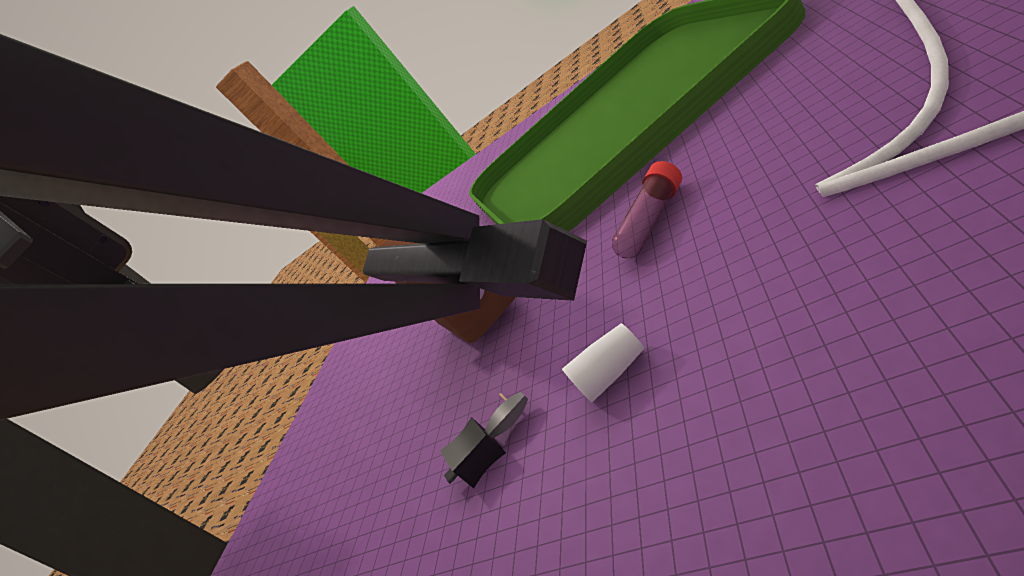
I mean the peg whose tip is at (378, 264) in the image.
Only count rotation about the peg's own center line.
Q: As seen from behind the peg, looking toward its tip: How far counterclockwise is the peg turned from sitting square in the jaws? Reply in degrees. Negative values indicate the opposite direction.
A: -16
